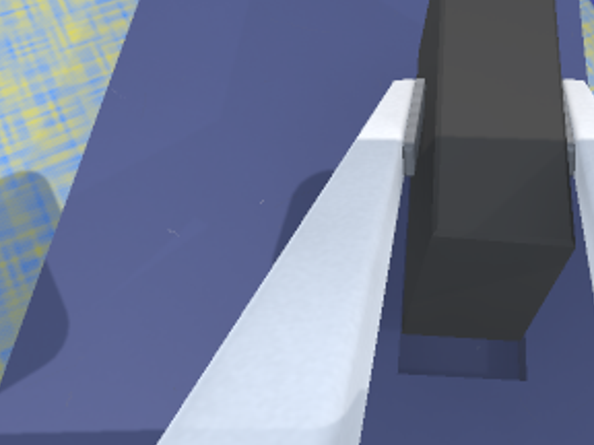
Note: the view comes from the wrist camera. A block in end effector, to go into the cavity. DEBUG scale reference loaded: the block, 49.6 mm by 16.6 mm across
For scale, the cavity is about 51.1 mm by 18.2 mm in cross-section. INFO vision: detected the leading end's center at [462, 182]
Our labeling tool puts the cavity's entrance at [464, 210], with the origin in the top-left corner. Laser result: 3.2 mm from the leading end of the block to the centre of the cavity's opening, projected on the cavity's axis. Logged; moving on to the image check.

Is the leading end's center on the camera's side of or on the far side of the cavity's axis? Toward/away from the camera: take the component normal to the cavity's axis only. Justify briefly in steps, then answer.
Leading end at [462, 182], cavity at [464, 210]
Gap along the axis ≈ 3.2 mm
Pushed straight in, it lands at [459, 192]
Its miss has a component of 15.7 px away from the camera
Scale that way ≈ 5.53 px/mm
Offset = 15.7 / 5.53 = 2.8 mm
Final answer: far side
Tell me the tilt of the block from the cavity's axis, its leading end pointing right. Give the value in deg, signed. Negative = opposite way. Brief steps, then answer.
Leading end at [462, 182]
30 mm back along its center line: [500, 67]
If it were straight, that would be at [500, 67]
The difference has a component of 0.2 px right
At about 7.58 px/mm, that's 0.2 / 7.58 = 0.0 mm
Its rear end leans asin(0.0 / 30) = 0° that way
Final answer: 0
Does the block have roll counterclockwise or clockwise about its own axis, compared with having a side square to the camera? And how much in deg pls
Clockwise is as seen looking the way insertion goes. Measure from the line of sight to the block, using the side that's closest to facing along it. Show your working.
Across its leading end, its midline runs from [414, 177] to [510, 186]
Square to the camera, that would run from [416, 166] to [509, 197]
So it's rolled about 15° counterclockwise
Final answer: counterclockwise, 15°
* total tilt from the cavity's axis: 0°
